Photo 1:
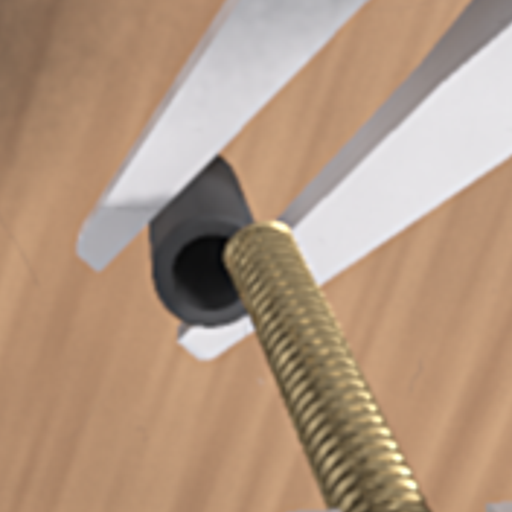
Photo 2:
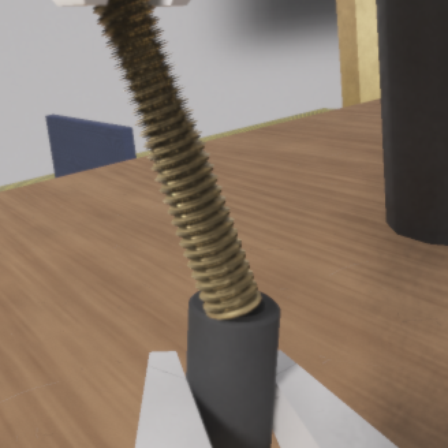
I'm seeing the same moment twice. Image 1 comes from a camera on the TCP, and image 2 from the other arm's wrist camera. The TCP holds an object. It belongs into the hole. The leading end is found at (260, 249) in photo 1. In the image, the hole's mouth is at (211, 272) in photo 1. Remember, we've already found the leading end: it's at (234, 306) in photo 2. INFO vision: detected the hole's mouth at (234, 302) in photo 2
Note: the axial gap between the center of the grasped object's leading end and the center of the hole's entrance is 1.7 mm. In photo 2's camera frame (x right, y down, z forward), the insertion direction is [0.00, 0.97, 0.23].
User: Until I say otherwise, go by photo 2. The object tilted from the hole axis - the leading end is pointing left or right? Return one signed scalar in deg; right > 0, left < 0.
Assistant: 22
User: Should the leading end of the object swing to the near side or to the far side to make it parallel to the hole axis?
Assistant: far side
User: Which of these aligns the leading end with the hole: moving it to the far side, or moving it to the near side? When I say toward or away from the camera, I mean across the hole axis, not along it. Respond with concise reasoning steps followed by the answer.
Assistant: Photo 2: leading end at (234, 306), hole at (234, 302)
Photo 1: leading end at (260, 249), hole at (211, 272)
Let g be the gap along the axis, d the offset away from photo 2's camera, and s the offset to the right in photo 2
s ≈ 0.0 mm
In photo 2 it looks -0.4 mm out along the axis: 0.9 g + 0.43 d = -0.4
In photo 1 it looks 4.2 mm across the axis (right is positive): -0.94 d - 0.33 s = 4.2
Solving: g = 1.7 mm, d = -4.5 mm
=> far side
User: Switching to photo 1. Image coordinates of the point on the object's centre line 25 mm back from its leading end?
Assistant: (360, 471)
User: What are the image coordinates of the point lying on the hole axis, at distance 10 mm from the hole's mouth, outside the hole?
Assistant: (220, 311)
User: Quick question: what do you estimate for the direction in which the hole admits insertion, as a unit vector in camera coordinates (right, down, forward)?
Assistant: [-0.06, -0.19, 0.98]
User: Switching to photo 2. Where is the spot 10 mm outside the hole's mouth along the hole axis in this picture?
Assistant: (238, 214)
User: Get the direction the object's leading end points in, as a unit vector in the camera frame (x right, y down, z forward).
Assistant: [0.36, 0.93, 0.09]
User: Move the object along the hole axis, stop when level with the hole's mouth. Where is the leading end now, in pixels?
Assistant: (233, 321)
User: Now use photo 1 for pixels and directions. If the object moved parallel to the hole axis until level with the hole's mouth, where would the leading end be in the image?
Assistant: (258, 243)
